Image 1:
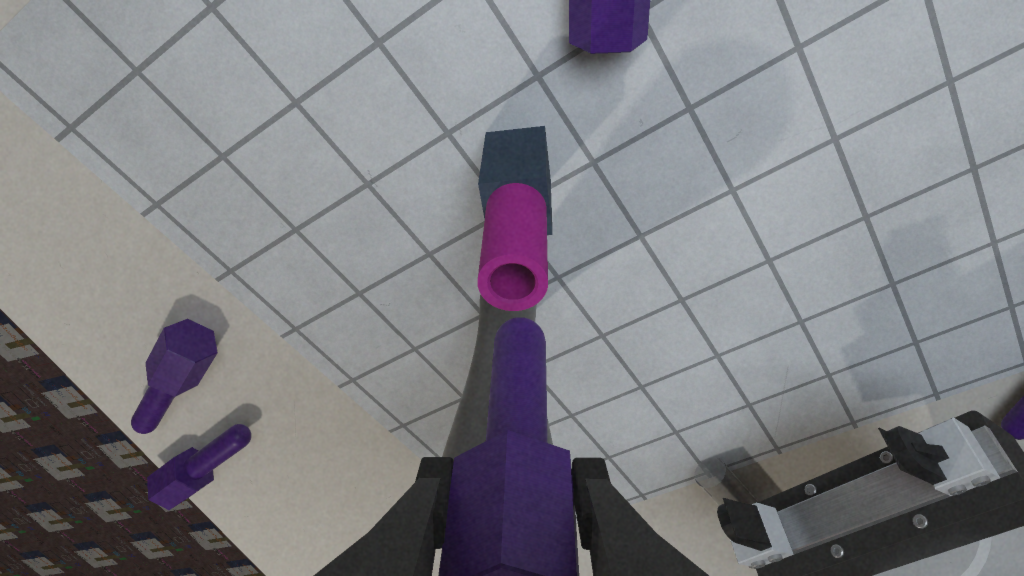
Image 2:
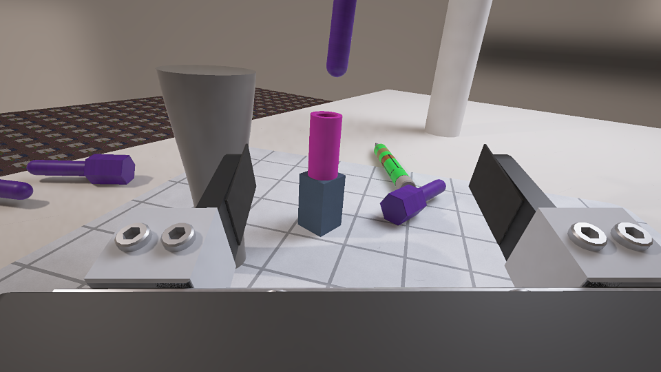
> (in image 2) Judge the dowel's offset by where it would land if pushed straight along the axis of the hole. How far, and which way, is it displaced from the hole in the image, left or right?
4 mm right

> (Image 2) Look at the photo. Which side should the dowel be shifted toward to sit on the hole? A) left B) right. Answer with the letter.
A

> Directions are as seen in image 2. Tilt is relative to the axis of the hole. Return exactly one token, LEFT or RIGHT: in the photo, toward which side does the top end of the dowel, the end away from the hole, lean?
RIGHT

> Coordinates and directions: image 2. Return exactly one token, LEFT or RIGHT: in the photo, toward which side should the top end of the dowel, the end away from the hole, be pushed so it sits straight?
LEFT

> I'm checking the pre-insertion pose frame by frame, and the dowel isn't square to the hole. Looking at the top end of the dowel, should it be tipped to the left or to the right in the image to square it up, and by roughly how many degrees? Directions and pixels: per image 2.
To the left, about 3°

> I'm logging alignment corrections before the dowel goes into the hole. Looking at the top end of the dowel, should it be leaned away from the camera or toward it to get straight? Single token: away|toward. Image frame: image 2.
toward
